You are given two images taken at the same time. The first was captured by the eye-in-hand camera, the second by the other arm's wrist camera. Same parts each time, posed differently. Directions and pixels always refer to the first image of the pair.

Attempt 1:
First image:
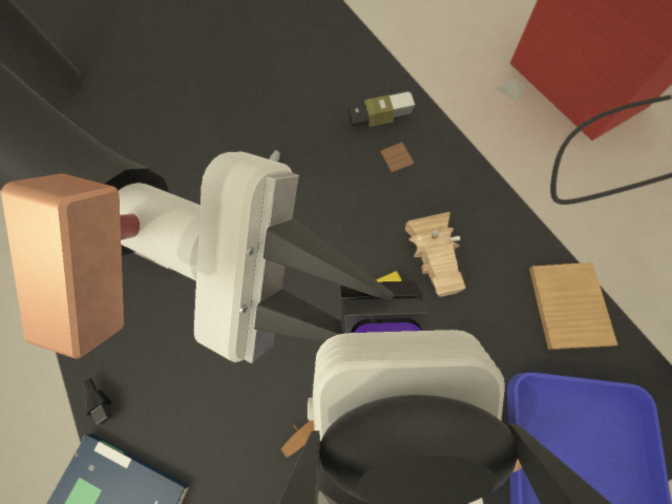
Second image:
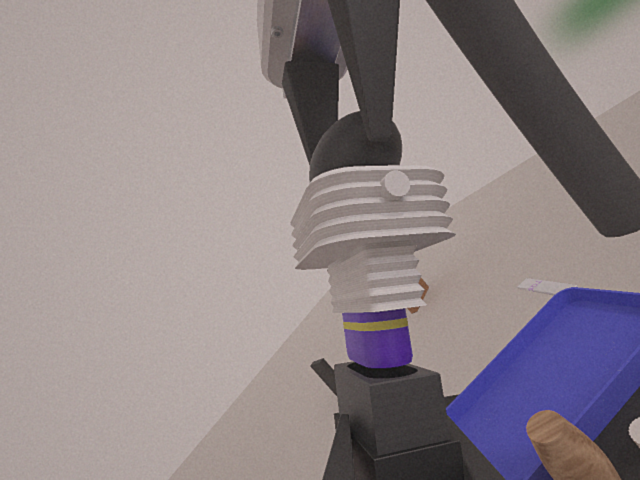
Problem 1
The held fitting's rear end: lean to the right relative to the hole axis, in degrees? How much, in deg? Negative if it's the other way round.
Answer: 0

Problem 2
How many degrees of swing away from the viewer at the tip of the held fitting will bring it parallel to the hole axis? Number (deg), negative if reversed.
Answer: 0

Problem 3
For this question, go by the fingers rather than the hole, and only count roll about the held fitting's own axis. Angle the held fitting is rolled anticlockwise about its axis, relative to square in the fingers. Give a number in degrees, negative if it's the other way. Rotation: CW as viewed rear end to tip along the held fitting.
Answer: 0

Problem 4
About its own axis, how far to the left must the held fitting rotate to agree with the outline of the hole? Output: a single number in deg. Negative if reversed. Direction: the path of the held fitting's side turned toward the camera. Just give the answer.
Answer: 0

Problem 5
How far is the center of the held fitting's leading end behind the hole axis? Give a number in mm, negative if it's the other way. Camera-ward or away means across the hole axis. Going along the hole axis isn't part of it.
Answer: 0

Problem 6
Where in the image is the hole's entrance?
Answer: (386, 333)

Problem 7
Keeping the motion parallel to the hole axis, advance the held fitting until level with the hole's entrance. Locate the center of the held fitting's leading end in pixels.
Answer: (386, 333)

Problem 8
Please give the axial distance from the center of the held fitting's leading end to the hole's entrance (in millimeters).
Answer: 2 mm

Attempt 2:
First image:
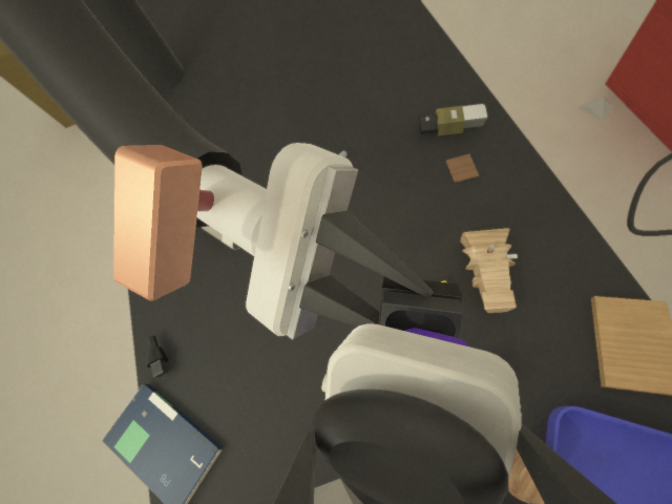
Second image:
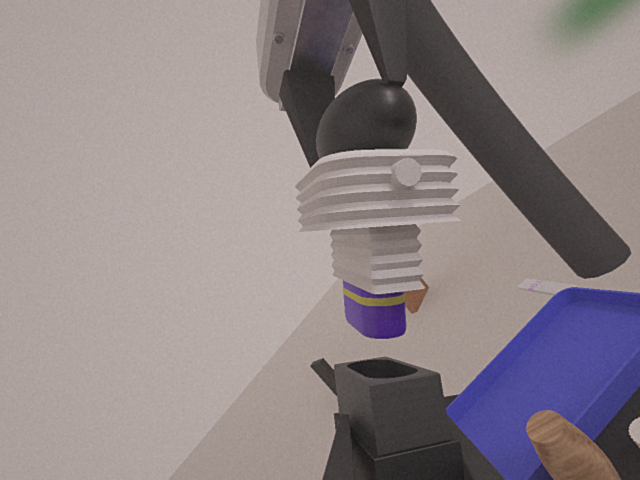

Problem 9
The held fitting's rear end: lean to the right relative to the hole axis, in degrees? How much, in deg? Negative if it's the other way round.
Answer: -12

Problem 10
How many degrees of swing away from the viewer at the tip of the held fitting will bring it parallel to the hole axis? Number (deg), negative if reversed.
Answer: -3

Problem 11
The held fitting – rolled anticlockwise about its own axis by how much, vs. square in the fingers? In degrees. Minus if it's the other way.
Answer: -6

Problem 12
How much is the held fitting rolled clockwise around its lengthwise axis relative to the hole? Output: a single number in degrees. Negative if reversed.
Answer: 1

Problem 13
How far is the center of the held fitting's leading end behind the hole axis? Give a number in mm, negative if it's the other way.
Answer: 4

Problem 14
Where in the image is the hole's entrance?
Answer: (419, 327)

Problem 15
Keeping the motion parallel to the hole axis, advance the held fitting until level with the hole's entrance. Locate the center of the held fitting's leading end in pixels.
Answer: (433, 333)

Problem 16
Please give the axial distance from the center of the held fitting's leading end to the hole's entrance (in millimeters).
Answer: 12 mm

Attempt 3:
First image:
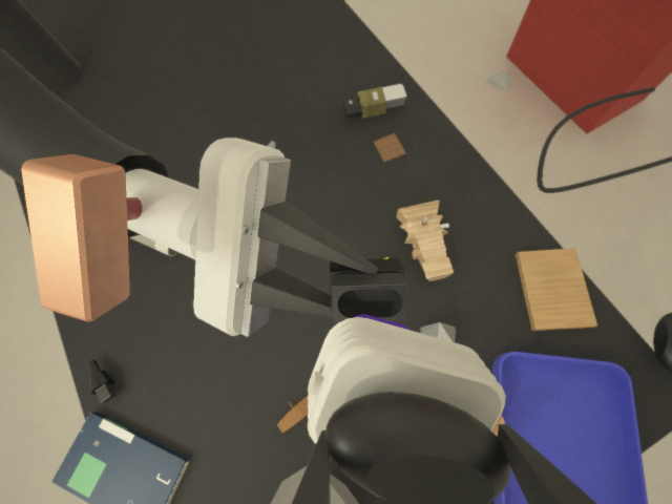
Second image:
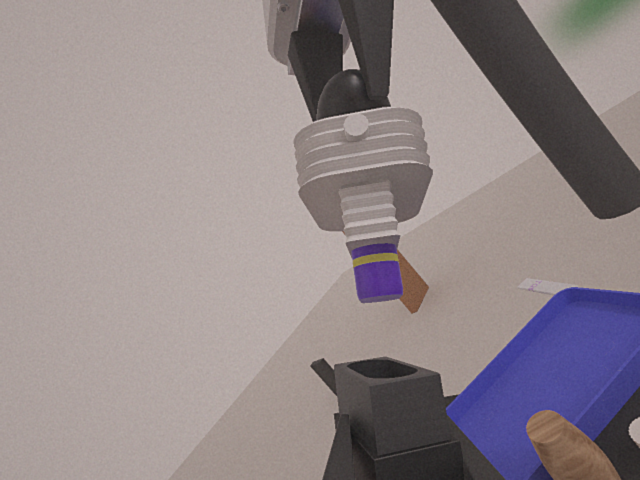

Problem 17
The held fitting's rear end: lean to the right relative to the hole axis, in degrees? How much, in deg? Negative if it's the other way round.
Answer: 3

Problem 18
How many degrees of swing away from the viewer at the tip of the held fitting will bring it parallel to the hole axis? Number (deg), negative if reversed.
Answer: 1

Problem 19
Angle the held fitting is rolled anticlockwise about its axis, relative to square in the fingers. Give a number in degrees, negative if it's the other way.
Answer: -21

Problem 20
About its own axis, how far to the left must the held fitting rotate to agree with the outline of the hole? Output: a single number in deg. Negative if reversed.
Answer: 21

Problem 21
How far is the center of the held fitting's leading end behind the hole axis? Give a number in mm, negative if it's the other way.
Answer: 5

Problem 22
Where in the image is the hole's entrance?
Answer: (370, 304)

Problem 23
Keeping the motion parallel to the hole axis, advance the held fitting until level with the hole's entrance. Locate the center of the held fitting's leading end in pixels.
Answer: (374, 311)

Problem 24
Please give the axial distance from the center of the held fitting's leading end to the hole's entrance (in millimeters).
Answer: 20 mm
